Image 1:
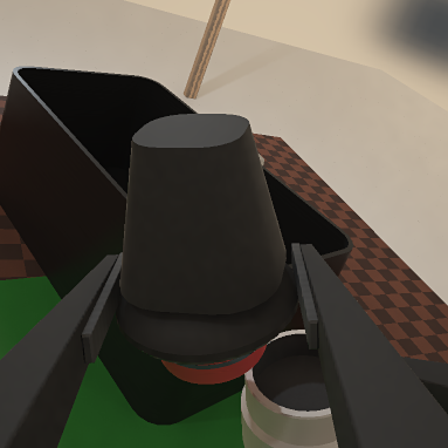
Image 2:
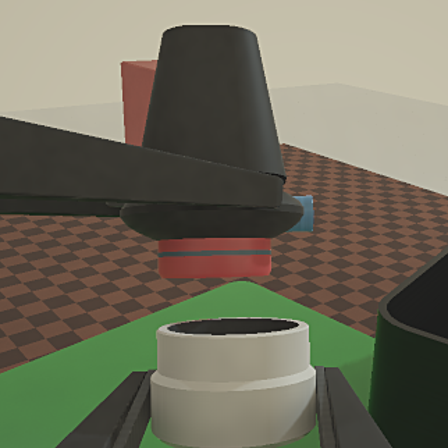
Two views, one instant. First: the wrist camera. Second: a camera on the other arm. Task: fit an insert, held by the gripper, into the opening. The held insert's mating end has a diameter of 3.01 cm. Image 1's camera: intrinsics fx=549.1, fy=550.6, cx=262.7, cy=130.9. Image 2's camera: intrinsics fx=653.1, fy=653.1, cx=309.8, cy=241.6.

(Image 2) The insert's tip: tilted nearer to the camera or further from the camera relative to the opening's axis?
Nearer
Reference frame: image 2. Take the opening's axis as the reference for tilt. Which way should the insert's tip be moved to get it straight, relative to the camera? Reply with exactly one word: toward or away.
away
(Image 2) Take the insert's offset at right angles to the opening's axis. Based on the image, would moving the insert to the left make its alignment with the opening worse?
Yes
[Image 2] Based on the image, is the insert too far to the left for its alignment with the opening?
Yes
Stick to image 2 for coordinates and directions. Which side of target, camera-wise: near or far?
Far.
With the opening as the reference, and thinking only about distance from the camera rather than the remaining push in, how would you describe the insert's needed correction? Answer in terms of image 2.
Closer to the camera
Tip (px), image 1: x=213, y=345
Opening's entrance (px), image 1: x=304, y=368
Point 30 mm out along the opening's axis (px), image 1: x=304, y=279
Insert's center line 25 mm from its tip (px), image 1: x=206, y=267
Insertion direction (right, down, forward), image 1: [0.03, 0.95, 0.32]
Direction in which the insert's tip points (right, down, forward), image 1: [0.05, 0.94, 0.32]
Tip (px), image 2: x=215, y=276
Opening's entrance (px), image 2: x=233, y=325
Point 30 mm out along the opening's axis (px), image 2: x=232, y=196
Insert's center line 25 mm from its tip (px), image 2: x=213, y=183
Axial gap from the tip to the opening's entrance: 10 mm
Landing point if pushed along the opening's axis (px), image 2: x=216, y=314
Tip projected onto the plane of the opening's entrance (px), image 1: x=215, y=375
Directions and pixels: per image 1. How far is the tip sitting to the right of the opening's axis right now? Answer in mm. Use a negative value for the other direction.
-26
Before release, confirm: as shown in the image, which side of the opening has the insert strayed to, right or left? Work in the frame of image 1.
Left
